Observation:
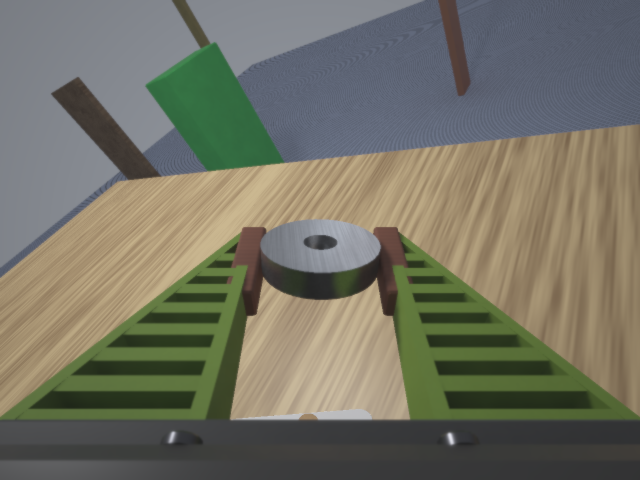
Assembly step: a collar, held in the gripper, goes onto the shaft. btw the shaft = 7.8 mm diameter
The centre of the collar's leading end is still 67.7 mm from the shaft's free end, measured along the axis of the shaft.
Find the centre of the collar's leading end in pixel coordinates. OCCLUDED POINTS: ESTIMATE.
(319, 267)

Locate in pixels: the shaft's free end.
(308, 424)

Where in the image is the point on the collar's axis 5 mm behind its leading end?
(320, 249)

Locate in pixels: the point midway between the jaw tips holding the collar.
(319, 238)

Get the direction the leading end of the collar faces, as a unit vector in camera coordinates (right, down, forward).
[-0.02, 0.90, 0.43]

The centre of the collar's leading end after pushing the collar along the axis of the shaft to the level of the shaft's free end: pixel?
(319, 405)

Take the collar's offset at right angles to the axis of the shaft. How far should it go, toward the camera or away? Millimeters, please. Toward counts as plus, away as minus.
+6.7 mm

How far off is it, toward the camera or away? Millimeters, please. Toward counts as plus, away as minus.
-6.7 mm

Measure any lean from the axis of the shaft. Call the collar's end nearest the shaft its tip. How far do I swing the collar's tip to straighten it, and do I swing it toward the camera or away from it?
12°, away from the camera

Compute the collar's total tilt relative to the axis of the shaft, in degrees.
12°
